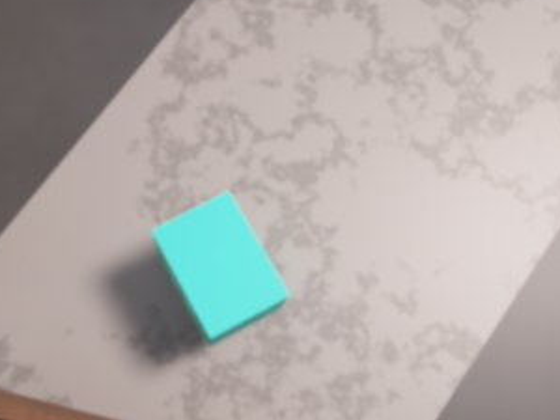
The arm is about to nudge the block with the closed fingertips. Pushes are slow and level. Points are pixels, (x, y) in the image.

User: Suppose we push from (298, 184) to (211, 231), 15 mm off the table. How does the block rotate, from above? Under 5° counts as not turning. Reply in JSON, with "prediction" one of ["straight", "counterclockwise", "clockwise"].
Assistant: {"prediction": "counterclockwise"}
